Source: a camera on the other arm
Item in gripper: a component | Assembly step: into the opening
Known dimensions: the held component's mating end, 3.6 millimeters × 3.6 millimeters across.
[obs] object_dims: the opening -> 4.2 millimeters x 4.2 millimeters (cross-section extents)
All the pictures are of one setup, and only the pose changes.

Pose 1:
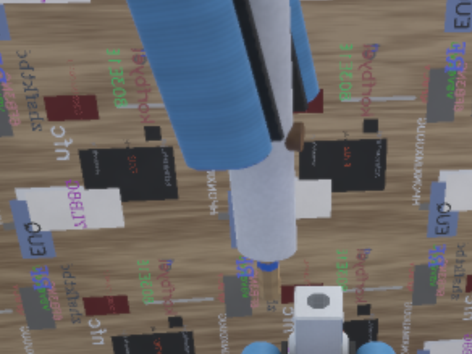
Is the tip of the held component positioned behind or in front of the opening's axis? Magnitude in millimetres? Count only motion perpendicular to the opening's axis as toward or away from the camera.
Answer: behind, 2.0 mm
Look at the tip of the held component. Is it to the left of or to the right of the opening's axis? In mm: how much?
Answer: left, 8.7 mm

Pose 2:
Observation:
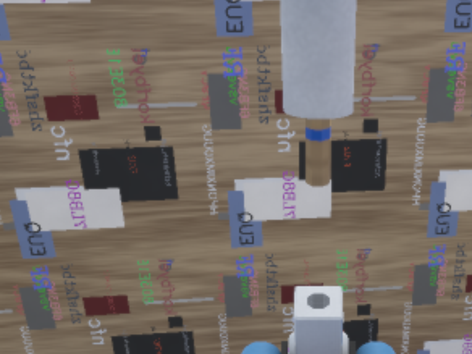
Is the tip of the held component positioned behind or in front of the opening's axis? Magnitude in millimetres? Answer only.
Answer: 0.0 mm
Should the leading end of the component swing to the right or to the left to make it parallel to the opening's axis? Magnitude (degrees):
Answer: 0°
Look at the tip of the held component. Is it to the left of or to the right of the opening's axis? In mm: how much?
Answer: 0.0 mm

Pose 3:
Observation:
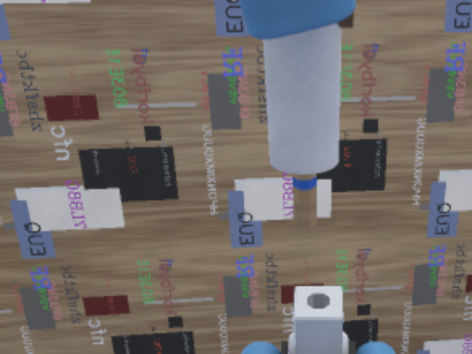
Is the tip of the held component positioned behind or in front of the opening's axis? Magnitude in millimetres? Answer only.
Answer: in front, 1.4 mm
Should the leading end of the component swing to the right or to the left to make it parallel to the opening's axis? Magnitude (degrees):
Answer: 0°
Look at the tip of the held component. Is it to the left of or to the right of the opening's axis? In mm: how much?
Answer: left, 2.1 mm

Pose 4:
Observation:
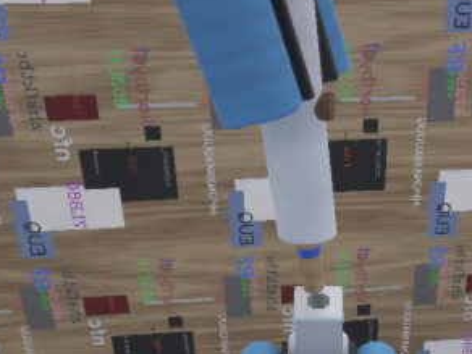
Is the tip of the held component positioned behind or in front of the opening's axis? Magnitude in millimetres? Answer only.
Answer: behind, 0.7 mm
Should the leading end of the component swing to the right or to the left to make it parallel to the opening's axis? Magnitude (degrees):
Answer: left, 6°
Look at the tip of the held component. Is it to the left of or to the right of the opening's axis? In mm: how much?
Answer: left, 0.8 mm

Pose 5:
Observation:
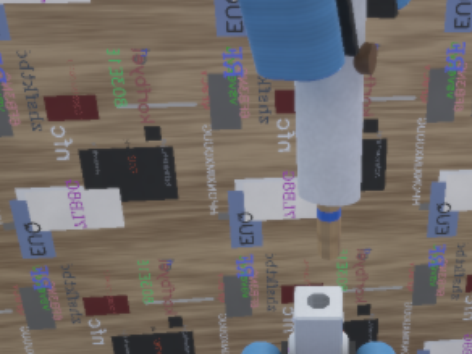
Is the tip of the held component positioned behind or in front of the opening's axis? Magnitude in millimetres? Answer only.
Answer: in front, 0.1 mm
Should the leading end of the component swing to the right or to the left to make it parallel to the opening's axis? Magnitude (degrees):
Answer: left, 1°
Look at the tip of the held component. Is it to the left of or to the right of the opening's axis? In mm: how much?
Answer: right, 1.8 mm

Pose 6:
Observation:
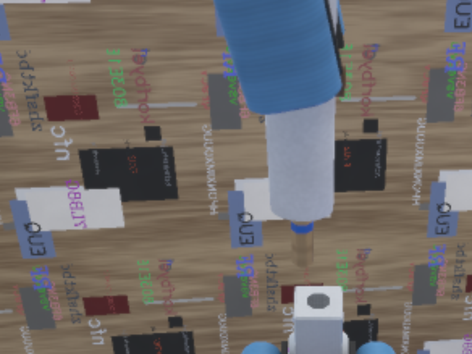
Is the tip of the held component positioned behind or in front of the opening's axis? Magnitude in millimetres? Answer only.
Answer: behind, 1.3 mm
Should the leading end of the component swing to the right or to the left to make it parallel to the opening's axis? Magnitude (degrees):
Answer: 0°
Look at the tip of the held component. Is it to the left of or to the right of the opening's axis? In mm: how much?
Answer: left, 2.7 mm

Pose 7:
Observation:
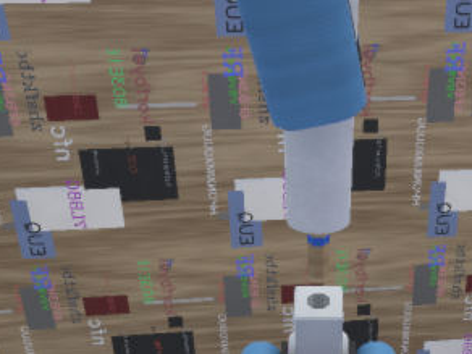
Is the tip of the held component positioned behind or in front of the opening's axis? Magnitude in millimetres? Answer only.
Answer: 0.0 mm
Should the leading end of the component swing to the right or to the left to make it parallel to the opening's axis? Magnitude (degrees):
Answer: 0°
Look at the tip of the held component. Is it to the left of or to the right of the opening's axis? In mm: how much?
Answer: 0.0 mm
